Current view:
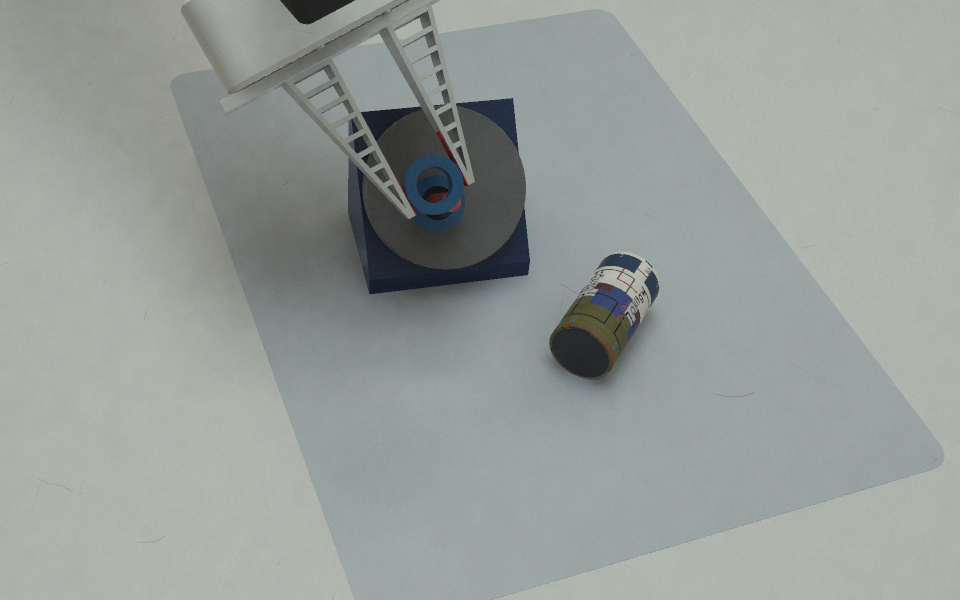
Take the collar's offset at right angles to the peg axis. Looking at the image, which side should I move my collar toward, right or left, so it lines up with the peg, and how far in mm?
Right, 10.2 mm
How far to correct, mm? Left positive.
-10.2 mm
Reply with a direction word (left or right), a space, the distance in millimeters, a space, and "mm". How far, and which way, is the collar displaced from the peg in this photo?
left 10.2 mm
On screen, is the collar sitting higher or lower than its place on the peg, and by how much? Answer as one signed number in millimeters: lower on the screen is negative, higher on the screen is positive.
+7.5 mm
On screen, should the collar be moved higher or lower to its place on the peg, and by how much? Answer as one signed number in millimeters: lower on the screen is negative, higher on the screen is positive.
-7.5 mm
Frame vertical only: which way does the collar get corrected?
Toward the bottom
